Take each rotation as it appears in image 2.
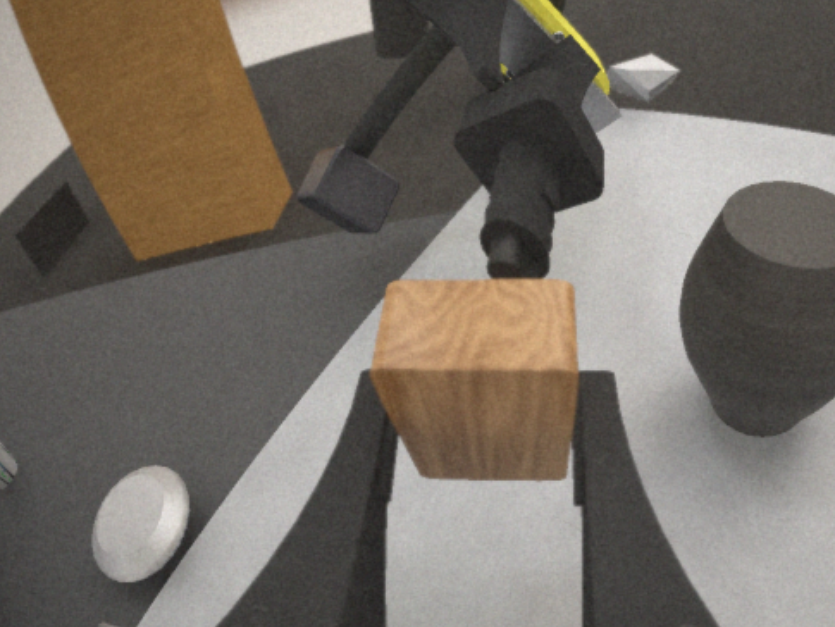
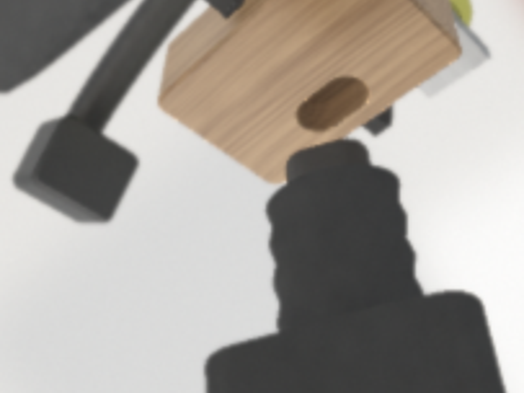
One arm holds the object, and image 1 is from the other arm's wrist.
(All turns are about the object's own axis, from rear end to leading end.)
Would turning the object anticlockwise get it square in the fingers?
No
